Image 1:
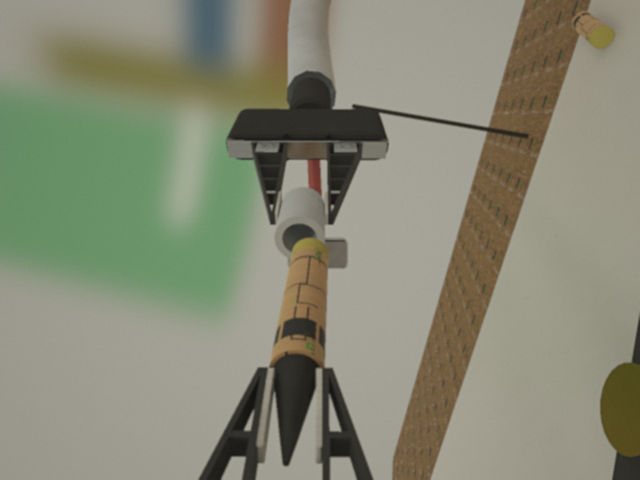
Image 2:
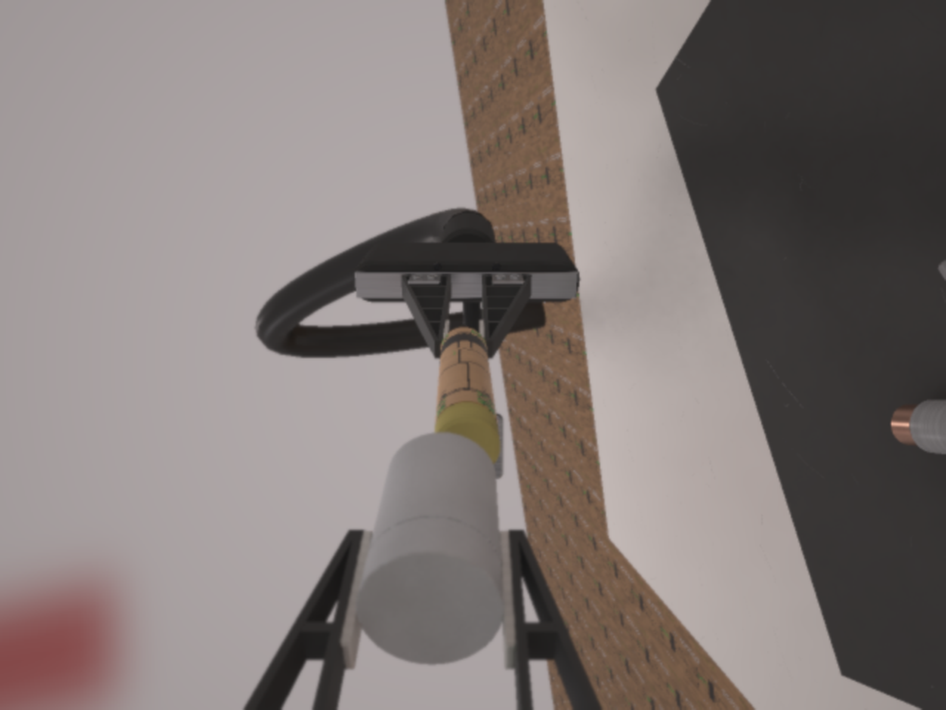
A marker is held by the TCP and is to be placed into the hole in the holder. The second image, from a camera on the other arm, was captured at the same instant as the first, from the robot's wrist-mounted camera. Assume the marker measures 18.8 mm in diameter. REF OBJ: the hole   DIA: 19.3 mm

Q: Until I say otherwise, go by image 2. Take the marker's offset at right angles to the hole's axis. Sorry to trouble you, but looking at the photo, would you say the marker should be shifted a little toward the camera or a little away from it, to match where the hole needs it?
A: away
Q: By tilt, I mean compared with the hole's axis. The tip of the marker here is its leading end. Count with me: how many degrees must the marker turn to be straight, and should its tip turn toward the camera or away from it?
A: 2.2 degrees, away from the camera.
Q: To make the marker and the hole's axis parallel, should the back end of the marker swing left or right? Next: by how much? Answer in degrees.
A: 1.4 degrees right
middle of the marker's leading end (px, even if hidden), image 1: (310, 253)
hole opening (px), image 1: (299, 239)
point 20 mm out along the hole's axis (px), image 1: (297, 257)
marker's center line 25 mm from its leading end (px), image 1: (307, 278)
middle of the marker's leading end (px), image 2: (467, 449)
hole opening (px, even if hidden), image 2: (441, 480)
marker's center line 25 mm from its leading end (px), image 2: (465, 410)
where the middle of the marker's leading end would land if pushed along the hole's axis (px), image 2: (466, 478)
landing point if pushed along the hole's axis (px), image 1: (311, 239)
